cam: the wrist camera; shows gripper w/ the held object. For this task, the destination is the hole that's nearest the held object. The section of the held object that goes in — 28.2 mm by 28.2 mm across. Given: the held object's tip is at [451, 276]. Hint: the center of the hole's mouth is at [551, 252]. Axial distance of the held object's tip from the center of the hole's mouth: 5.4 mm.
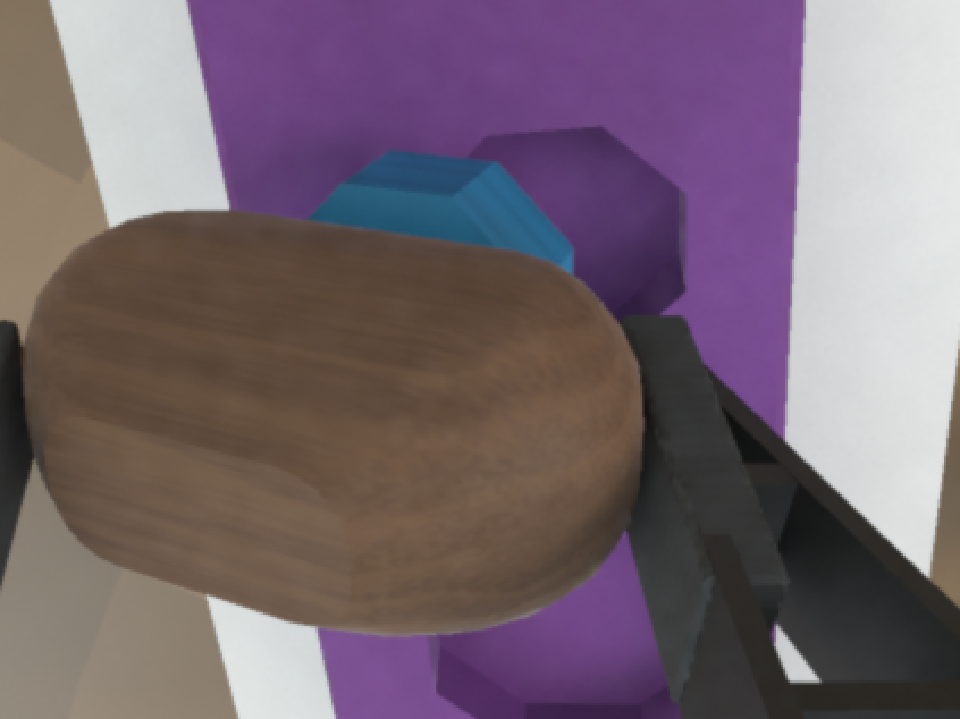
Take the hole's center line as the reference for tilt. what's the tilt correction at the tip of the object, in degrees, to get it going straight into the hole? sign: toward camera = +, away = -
+3°

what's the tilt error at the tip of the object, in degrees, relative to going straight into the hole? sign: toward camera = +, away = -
-3°
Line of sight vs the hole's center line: 28 degrees
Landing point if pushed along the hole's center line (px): [454, 252]

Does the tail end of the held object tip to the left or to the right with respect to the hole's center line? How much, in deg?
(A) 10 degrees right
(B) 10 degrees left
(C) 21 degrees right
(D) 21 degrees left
D
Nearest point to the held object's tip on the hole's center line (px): [551, 275]
